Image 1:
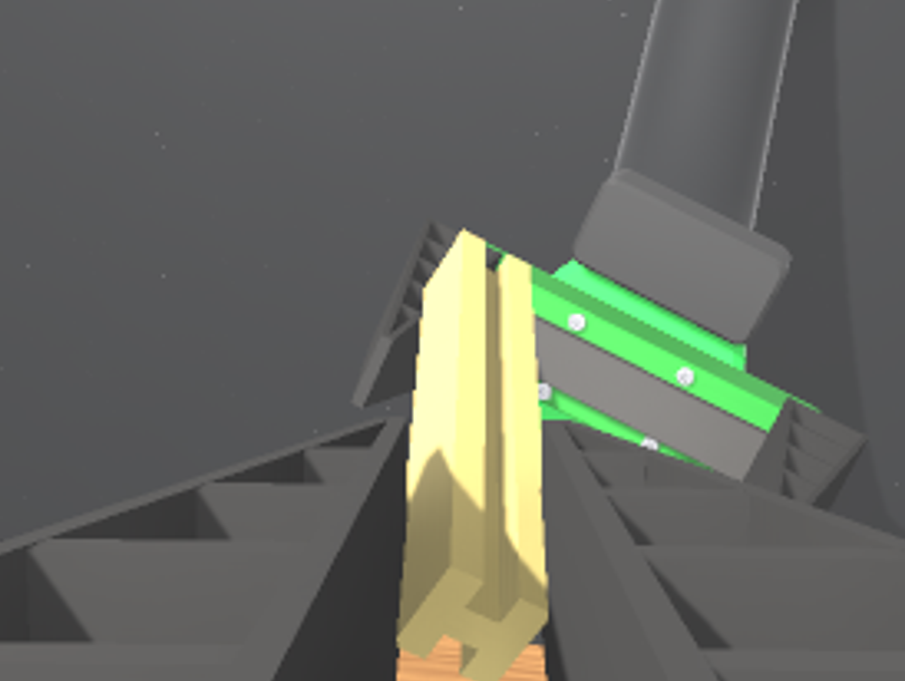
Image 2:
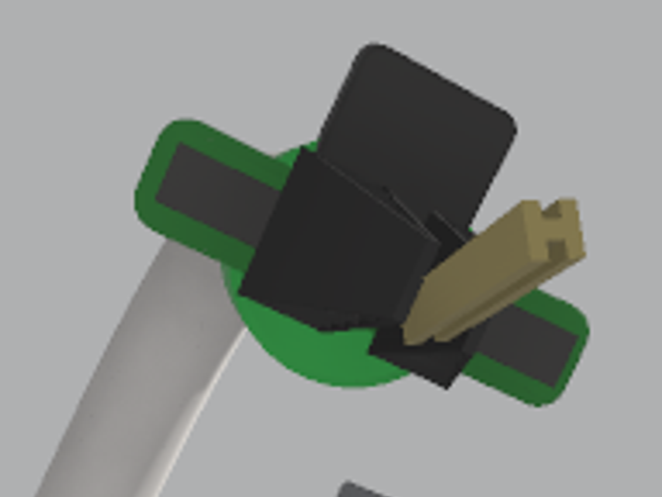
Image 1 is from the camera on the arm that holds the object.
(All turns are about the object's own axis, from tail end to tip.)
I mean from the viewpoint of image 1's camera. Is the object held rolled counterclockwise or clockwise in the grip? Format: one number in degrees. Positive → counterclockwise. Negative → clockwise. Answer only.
-30
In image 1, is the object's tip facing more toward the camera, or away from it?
away
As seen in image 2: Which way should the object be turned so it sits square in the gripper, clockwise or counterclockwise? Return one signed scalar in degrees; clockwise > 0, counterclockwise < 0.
30
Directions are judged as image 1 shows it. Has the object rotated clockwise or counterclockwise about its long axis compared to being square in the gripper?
clockwise
